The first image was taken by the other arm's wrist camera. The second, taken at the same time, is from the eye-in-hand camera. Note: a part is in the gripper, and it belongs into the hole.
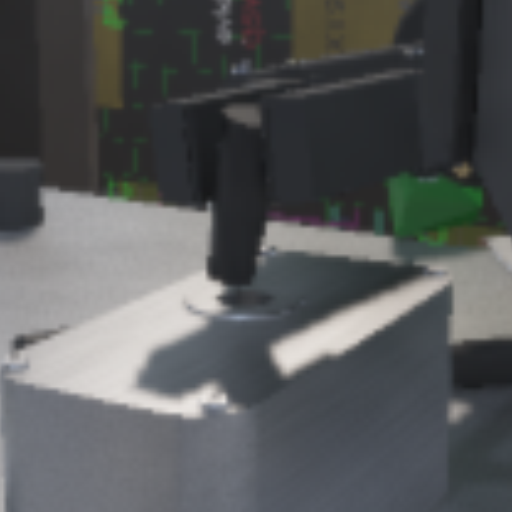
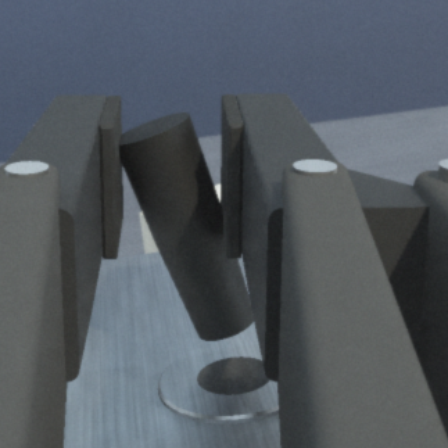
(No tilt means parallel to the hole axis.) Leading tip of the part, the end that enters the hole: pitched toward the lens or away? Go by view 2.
Toward the lens
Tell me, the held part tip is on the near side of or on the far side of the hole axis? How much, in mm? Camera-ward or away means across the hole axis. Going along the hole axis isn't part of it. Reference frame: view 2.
far side, 5 mm
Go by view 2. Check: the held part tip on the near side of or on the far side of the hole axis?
far side
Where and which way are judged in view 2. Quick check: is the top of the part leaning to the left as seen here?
Yes.
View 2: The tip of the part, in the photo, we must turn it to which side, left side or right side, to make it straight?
left
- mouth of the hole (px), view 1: (244, 298)
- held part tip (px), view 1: (230, 276)
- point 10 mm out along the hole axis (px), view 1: (243, 251)
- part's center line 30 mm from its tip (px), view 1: (253, 135)
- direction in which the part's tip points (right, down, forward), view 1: [-0.13, 0.96, 0.26]
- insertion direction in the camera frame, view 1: [0.03, 0.99, 0.10]
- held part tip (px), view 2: (226, 325)
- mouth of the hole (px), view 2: (234, 375)
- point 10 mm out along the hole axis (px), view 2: (227, 316)
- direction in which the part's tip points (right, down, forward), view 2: [0.35, 0.91, 0.22]
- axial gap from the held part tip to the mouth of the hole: 6 mm
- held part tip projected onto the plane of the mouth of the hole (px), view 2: (230, 359)
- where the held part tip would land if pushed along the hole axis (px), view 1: (230, 305)
